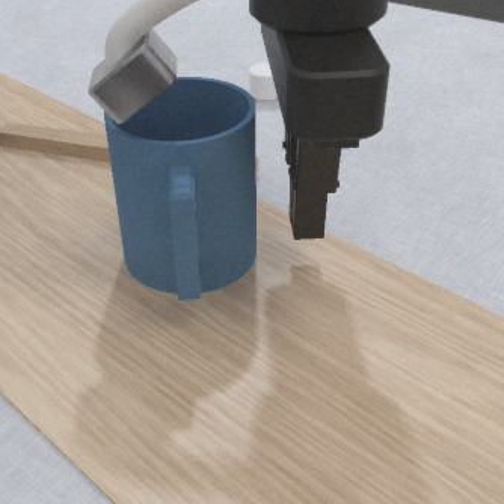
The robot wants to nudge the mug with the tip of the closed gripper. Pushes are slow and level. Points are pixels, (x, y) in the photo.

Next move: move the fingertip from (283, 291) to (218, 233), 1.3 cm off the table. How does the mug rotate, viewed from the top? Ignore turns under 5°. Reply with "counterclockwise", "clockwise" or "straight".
counterclockwise
